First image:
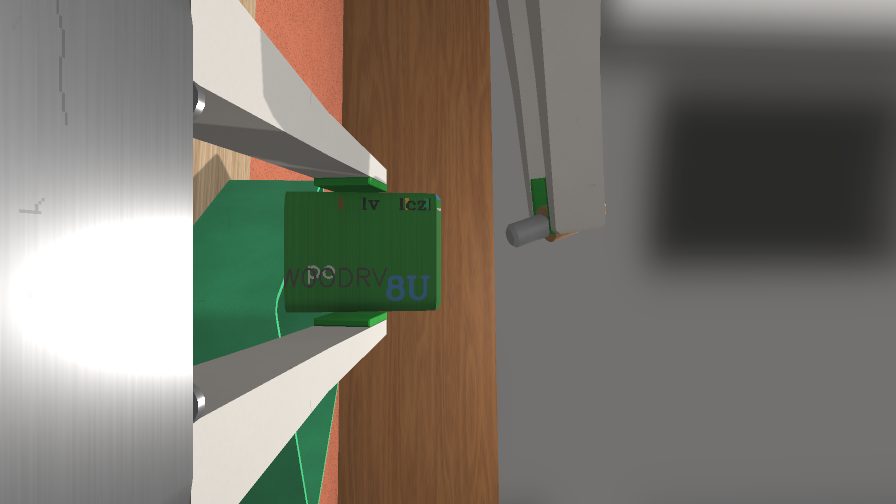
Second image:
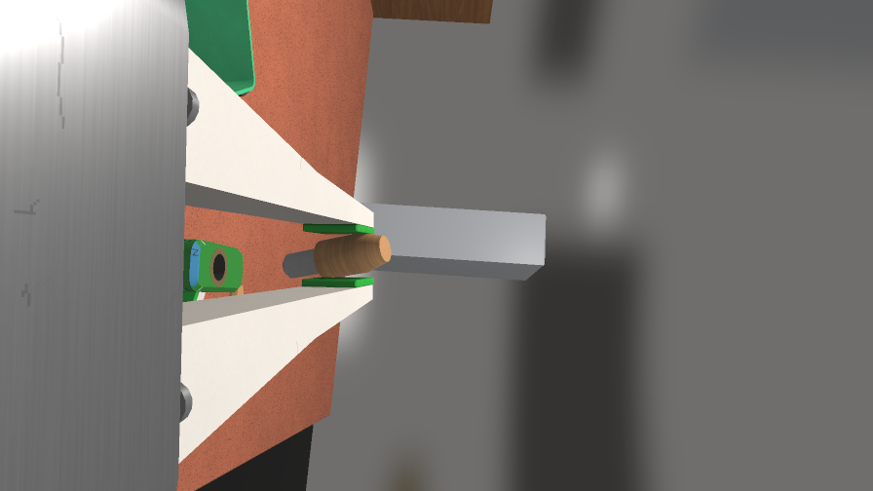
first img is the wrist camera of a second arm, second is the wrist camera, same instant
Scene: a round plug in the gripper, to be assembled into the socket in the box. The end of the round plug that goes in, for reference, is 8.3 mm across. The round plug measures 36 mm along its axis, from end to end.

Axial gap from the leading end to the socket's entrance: 24.0 mm

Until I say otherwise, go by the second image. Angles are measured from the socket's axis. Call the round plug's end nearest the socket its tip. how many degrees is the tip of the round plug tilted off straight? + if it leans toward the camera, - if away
-18.1°

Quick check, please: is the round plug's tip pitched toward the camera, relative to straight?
No
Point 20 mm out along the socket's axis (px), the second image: (278,268)

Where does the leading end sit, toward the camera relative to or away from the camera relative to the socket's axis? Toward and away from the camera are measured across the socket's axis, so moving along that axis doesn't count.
Toward

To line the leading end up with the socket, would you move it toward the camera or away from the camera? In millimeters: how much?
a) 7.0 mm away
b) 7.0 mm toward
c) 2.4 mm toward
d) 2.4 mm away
d
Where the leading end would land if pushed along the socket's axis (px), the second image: (216,265)
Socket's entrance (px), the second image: (219,267)

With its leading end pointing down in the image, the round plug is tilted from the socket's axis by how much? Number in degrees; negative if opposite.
9.6

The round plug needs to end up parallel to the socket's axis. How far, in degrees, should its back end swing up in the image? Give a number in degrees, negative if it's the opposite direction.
-9.6
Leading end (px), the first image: (509,237)
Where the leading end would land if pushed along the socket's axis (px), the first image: (438,236)
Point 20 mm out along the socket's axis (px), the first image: (498,244)
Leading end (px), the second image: (288,266)
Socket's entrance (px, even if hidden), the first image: (438,244)

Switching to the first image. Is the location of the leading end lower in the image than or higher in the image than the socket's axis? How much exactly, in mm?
Higher, 2.4 mm
